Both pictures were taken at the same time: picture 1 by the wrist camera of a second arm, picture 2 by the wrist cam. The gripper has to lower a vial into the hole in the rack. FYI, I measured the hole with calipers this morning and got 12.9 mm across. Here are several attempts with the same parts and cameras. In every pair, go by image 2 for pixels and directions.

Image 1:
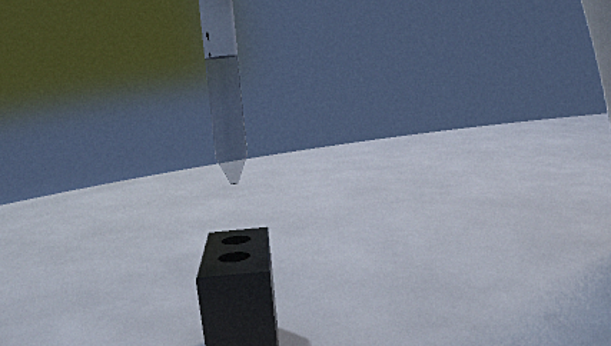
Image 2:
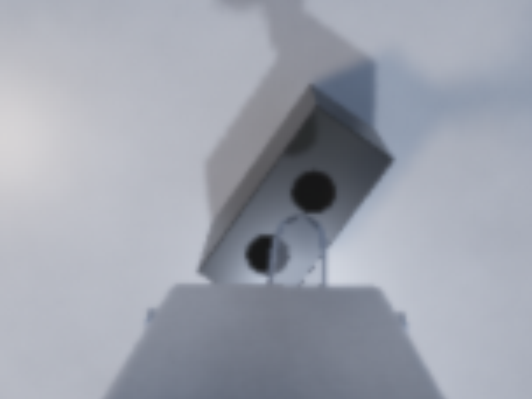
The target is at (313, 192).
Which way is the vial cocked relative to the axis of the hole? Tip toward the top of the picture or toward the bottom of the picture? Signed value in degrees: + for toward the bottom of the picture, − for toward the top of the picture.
-4.0
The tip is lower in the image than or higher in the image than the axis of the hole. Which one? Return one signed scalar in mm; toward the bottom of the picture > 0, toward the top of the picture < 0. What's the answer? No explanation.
0.4
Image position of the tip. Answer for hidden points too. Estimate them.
(301, 223)
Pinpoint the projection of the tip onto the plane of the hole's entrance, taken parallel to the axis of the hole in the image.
(299, 193)
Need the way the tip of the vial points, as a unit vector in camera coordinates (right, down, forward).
[0.07, -0.35, 0.93]

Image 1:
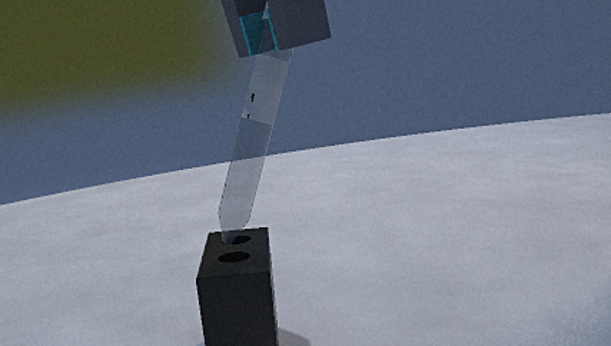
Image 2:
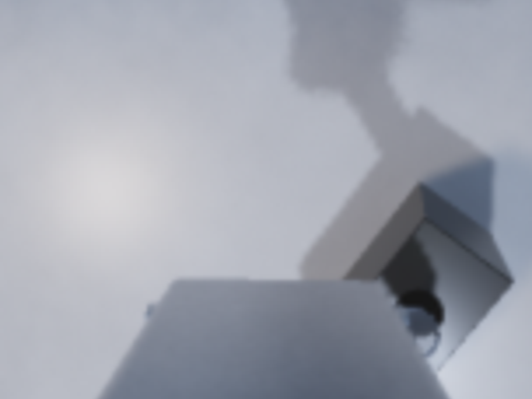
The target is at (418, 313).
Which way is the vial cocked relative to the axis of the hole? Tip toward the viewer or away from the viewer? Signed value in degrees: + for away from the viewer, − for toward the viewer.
10.5
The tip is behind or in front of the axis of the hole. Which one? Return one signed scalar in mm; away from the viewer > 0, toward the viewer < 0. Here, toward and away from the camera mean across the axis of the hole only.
0.9
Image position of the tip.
(427, 325)
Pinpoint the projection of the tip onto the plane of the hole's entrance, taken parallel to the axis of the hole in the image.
(426, 316)
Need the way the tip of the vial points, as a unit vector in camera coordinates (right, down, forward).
[0.47, -0.07, 0.88]

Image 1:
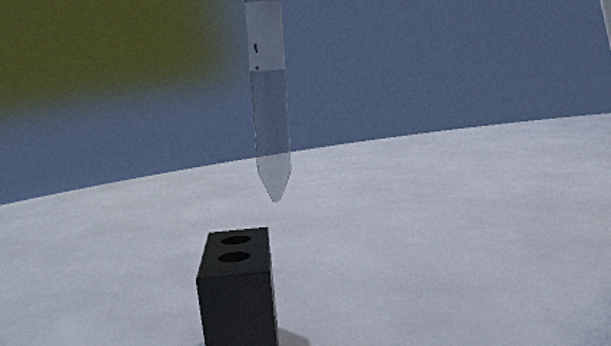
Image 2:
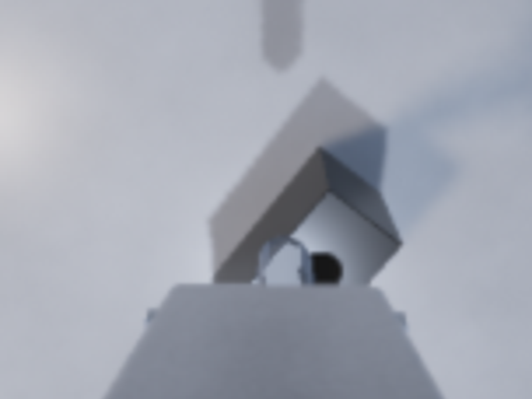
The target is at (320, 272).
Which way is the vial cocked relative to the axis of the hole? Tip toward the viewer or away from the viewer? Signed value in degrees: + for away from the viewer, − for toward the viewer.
2.6
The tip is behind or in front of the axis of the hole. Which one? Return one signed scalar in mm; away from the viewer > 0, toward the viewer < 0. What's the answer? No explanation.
-17.5
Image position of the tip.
(284, 246)
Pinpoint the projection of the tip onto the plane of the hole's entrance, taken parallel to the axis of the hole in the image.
(283, 217)
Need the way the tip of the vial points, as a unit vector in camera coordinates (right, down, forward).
[0.02, -0.28, 0.96]

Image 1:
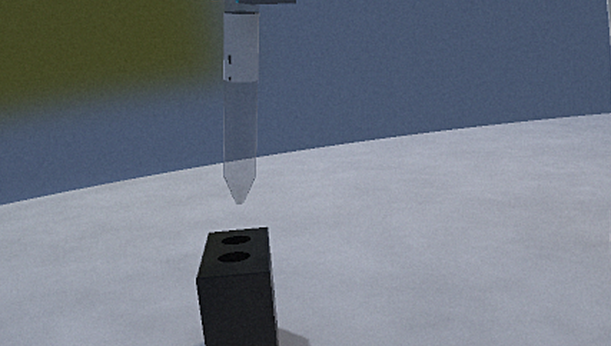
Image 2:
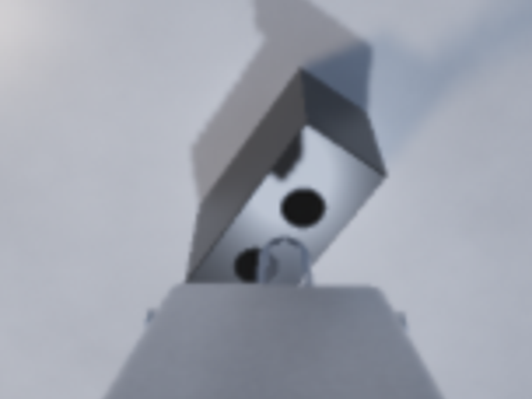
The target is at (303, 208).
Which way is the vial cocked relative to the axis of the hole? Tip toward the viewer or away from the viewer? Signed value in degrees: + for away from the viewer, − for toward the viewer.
11.2
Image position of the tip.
(284, 246)
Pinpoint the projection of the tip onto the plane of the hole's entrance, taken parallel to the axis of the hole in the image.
(283, 208)
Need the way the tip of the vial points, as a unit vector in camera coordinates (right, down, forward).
[0.02, -0.28, 0.96]
